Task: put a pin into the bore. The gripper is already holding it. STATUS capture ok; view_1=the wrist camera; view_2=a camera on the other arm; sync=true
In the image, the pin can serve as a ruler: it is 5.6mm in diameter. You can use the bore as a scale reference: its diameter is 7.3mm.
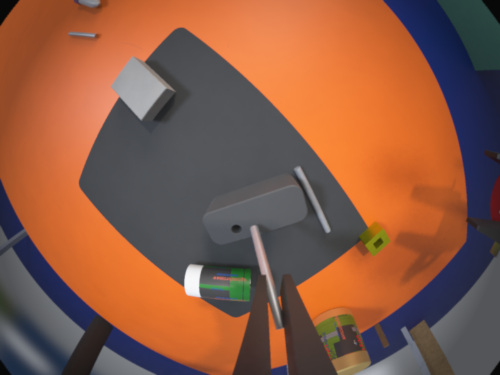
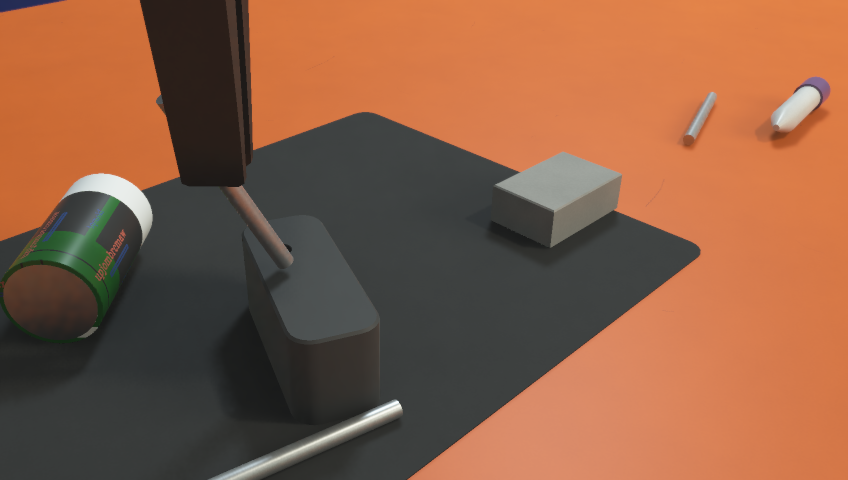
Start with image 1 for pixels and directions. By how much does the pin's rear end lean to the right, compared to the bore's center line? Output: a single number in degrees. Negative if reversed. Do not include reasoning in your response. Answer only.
15
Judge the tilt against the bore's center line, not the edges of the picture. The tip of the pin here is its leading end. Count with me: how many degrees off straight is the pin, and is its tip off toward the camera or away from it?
22 degrees, toward the camera.
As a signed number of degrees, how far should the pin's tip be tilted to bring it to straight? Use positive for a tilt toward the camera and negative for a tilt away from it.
-22°
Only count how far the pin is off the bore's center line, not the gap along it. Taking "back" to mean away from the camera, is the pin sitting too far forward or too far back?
too far forward
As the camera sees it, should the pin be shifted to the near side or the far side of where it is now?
the far side
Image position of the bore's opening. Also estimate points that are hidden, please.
(236, 229)
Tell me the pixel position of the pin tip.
(254, 228)
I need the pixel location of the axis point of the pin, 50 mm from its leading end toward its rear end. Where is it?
(273, 299)
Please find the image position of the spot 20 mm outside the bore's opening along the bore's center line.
(233, 246)
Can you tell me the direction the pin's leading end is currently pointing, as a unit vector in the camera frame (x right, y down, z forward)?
[-0.20, -0.67, 0.72]
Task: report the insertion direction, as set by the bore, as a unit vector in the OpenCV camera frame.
[0.02, -0.34, 0.94]
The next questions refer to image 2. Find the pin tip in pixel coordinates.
(285, 262)
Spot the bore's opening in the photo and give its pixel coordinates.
(280, 249)
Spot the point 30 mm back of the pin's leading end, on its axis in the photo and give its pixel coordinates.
(237, 195)
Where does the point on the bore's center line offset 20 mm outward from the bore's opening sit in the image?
(276, 195)
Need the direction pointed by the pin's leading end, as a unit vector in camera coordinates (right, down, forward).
[0.36, 0.66, 0.66]
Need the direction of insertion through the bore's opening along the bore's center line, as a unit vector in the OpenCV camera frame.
[-0.02, 0.86, 0.51]
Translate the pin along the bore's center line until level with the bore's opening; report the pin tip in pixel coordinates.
(286, 270)
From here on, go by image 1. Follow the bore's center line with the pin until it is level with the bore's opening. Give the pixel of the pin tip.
(254, 225)
